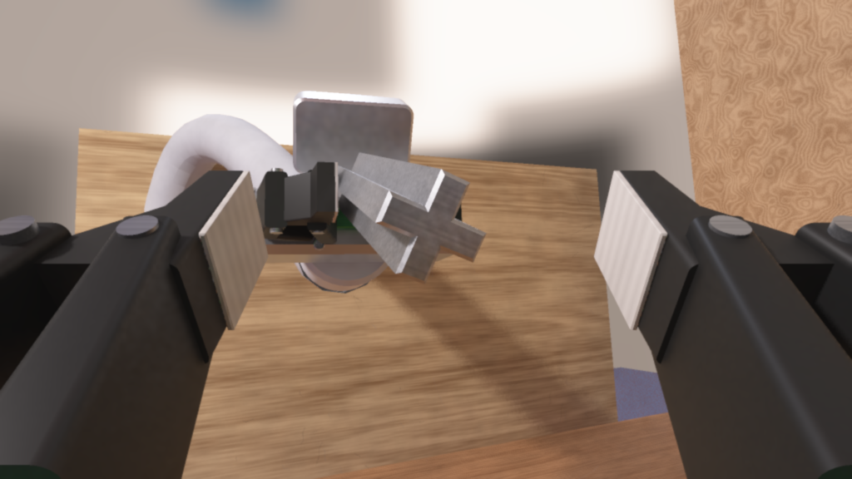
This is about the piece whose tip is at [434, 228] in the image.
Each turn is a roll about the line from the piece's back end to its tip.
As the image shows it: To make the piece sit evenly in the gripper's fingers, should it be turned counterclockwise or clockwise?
counterclockwise
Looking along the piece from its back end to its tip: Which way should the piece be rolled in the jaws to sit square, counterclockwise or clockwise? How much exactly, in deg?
22° clockwise
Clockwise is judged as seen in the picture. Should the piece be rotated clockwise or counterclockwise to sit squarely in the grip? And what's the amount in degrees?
22° counterclockwise
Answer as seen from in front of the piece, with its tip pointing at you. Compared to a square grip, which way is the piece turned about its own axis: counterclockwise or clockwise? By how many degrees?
22° clockwise
